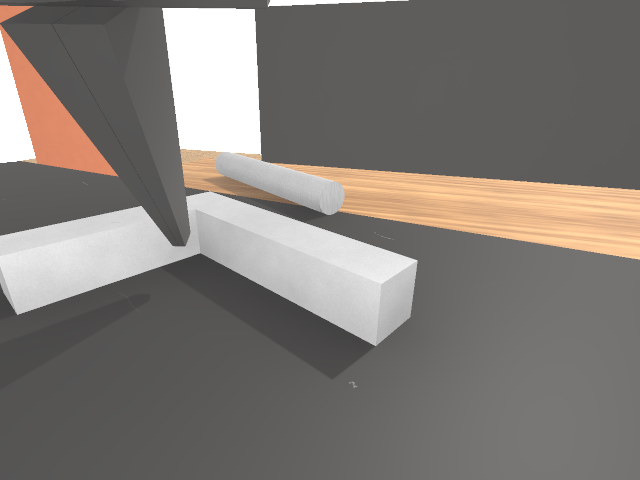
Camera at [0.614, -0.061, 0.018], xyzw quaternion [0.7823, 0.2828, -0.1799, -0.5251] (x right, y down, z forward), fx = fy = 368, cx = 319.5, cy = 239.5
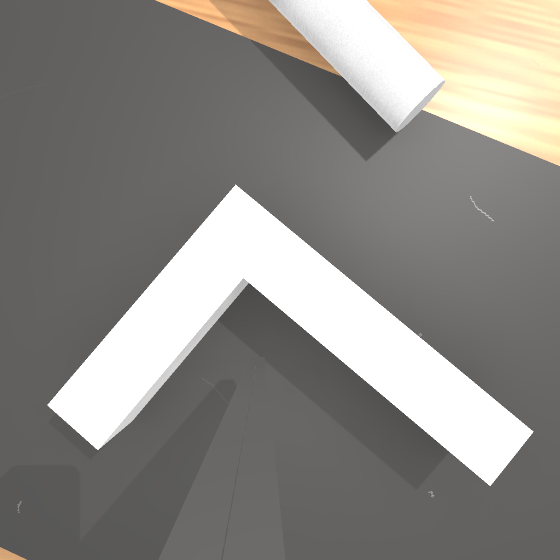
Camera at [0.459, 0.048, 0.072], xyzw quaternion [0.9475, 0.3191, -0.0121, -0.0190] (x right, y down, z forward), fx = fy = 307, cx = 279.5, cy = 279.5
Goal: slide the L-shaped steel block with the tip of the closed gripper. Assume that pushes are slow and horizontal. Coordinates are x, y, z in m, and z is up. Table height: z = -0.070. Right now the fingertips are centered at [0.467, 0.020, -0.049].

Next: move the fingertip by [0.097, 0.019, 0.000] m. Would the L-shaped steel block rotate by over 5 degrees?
No.
